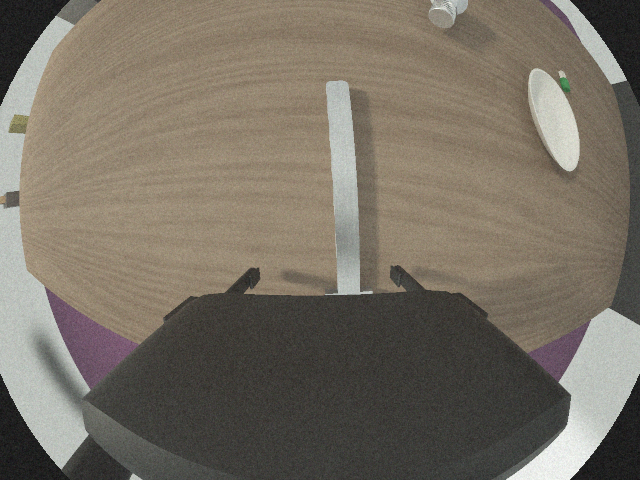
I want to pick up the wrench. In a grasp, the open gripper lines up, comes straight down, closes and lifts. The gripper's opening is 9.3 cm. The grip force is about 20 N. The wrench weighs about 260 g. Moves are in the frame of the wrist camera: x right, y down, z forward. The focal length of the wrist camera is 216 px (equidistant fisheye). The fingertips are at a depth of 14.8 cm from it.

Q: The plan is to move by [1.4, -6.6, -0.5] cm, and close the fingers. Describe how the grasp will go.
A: It's held firmly, and lifts cleanly.
